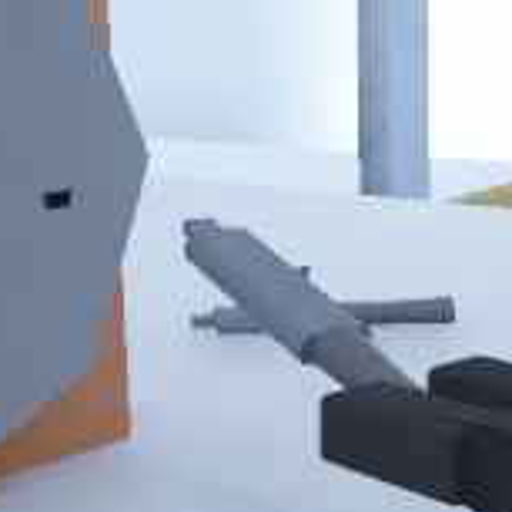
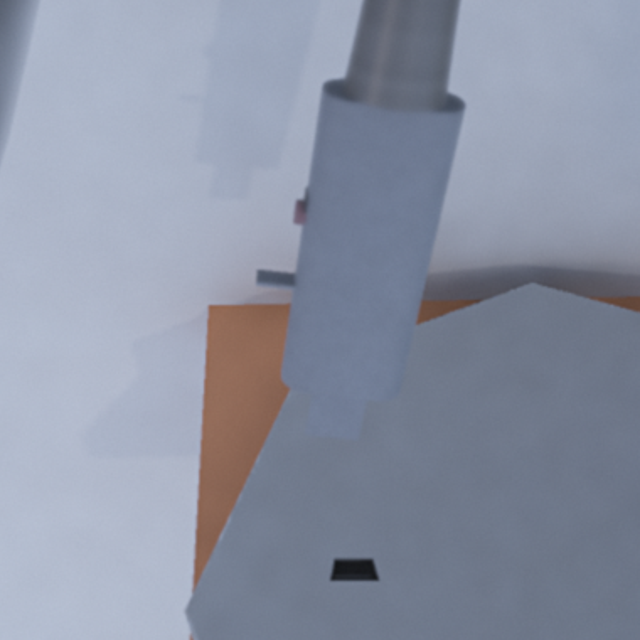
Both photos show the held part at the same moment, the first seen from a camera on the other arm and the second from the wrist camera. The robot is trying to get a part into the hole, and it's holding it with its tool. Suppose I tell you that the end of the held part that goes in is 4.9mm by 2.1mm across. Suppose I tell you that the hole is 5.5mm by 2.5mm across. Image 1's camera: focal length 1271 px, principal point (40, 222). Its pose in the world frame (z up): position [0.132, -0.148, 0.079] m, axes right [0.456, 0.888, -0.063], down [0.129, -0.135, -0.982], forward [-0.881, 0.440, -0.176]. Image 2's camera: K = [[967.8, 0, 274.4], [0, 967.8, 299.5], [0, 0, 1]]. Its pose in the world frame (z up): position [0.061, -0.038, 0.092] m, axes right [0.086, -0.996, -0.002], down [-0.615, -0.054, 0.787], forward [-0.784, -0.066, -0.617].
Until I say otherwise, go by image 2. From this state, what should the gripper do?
Tilt the part's back end 7° left and 20° closer to the camera, pivoting on its leading end. Twist it 3° counterclockwise, as seen from its back end. Shift the part 3 mm right and 1 mm closer to the camera. Then guide it straight in.
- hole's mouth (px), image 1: (57, 199)
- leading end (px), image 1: (194, 225)
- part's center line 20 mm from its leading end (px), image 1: (275, 294)
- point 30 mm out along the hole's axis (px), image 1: (180, 220)
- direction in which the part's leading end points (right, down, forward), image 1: [-0.43, -0.44, 0.79]
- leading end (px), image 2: (331, 430)
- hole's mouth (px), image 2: (354, 569)
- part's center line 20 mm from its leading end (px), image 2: (366, 242)
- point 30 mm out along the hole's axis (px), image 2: (363, 438)
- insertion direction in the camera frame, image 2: [0.03, 0.62, 0.79]
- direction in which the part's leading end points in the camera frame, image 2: [-0.11, 0.83, 0.54]
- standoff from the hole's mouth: 30 mm
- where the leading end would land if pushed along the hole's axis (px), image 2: (328, 560)
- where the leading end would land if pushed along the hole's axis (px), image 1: (73, 204)
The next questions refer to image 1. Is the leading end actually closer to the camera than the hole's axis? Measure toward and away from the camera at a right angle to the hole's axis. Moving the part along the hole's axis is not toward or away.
no
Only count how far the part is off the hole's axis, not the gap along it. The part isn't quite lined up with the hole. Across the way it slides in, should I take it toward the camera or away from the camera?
toward
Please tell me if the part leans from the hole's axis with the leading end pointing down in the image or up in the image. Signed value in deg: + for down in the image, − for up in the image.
-21
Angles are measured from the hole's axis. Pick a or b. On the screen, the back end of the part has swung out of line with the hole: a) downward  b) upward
a
